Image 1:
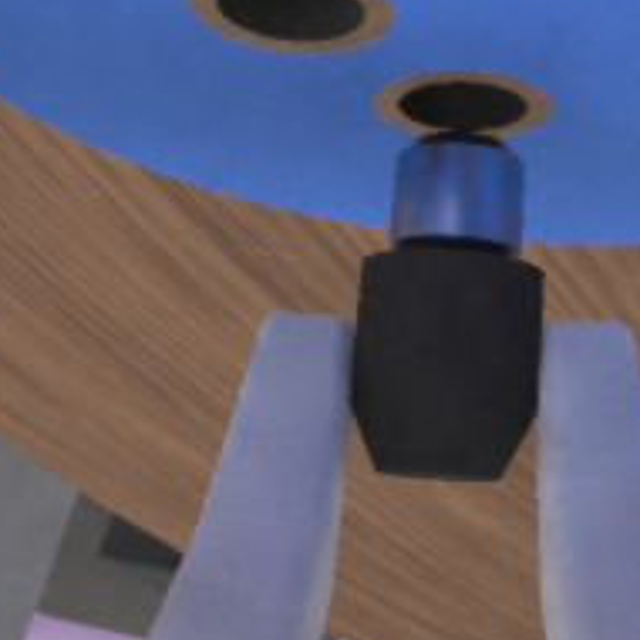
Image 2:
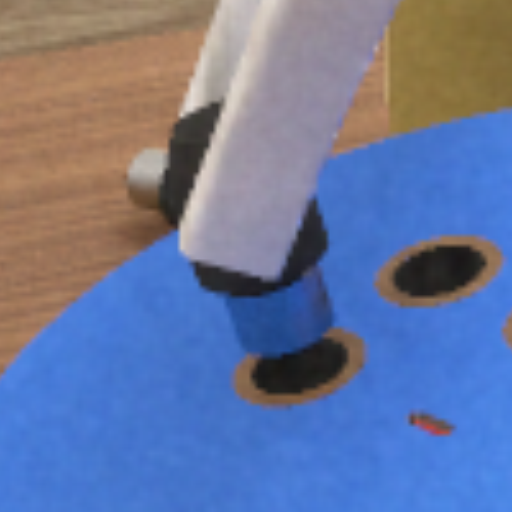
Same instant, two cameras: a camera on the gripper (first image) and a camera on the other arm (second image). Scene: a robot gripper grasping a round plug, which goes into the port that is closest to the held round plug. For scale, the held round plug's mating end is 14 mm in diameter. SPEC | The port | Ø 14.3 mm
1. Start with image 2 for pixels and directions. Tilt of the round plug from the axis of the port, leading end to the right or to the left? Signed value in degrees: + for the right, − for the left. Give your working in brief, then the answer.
Leading end at (291, 340)
30 mm back along its center line: (228, 158)
If it were straight, that would be at (236, 159)
The difference has a component of 7.1 px to the left
At about 7.46 px/mm, that's 7.1 / 7.46 = 1.0 mm
Its tail end leans asin(1.0 / 30) = 2° that way, so its leading end points to the right
So: +2
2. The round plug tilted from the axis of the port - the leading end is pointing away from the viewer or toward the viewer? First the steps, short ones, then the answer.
Leading end at (291, 340)
30 mm back along its center line: (228, 158)
If it were straight, that would be at (236, 159)
The difference has a component of 3.8 px away from the viewer
At about 3.33 px/mm, that's 3.8 / 3.33 = 1.1 mm
Its tail end leans asin(1.1 / 30) = 2° that way, so its leading end points toward the viewer
So: Toward
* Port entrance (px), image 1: (462, 107)
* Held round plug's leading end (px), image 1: (462, 146)
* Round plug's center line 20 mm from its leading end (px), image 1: (449, 326)
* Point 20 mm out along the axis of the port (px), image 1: (456, 283)
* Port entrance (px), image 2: (299, 365)
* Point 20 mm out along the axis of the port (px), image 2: (264, 249)
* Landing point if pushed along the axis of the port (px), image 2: (298, 366)
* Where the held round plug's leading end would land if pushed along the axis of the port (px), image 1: (463, 107)
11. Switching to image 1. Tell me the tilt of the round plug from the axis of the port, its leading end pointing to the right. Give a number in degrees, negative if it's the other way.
+2
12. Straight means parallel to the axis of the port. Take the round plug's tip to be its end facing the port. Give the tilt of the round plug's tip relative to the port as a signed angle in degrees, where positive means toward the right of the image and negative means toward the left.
+2°
